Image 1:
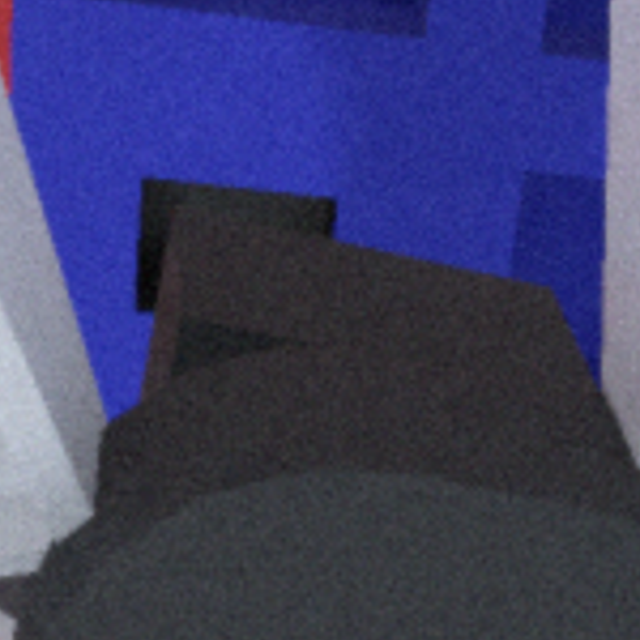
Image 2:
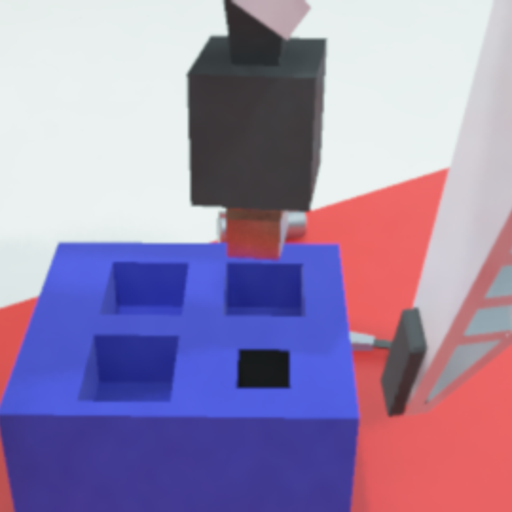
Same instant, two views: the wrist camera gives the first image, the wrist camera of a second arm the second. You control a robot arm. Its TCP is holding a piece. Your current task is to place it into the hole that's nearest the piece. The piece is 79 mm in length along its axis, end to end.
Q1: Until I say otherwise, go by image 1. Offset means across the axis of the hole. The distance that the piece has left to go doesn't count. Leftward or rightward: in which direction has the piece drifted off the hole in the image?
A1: Rightward
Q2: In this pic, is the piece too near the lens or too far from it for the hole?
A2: Too near
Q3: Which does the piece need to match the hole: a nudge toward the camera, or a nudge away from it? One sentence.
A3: It needs a nudge away from the camera.
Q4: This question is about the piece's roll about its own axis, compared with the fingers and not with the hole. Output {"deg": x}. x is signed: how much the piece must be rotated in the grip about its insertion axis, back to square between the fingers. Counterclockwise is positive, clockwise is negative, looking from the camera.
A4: {"deg": 20}
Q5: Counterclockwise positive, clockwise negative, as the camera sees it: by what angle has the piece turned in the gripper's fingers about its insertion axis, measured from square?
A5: -20°
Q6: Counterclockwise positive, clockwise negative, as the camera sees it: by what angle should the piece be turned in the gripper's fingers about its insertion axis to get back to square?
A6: 20°
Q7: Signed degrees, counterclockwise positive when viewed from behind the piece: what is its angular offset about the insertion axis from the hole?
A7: -7
